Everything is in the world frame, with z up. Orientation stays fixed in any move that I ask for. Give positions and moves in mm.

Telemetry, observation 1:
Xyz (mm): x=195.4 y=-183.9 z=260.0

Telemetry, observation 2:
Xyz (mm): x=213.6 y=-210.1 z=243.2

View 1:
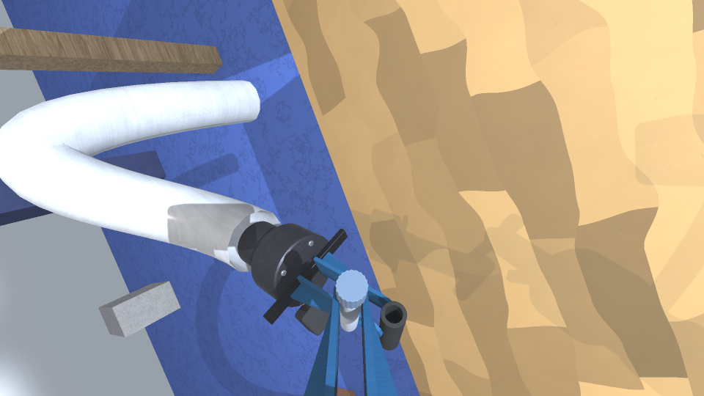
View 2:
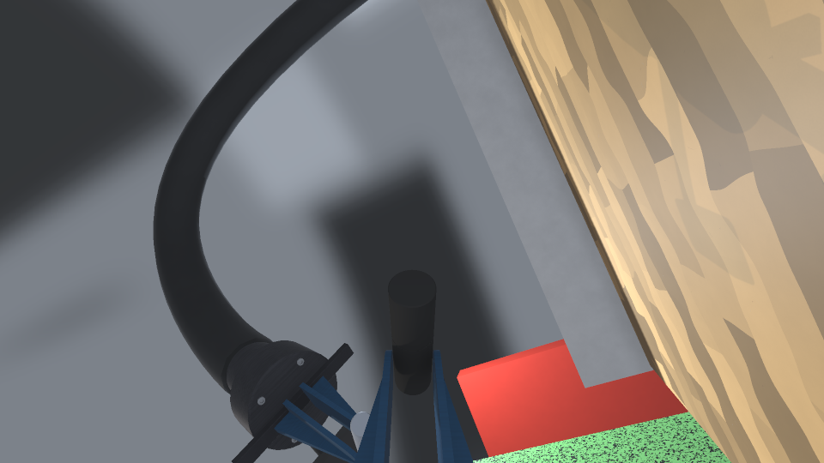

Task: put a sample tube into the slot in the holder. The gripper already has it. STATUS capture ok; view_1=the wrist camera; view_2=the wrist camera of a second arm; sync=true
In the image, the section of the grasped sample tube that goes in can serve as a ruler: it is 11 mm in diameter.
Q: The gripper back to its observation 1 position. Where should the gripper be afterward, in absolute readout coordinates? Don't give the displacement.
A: x=195.4 y=-183.9 z=260.0
